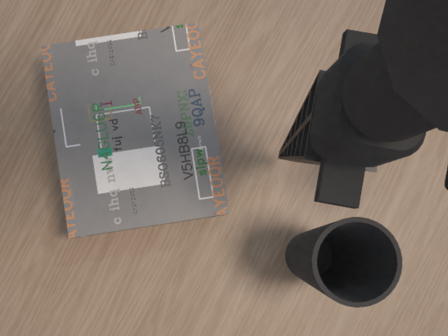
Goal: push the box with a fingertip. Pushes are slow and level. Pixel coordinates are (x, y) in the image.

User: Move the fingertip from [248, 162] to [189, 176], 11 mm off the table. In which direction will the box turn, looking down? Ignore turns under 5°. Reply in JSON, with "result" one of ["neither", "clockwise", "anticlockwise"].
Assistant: {"result": "clockwise"}
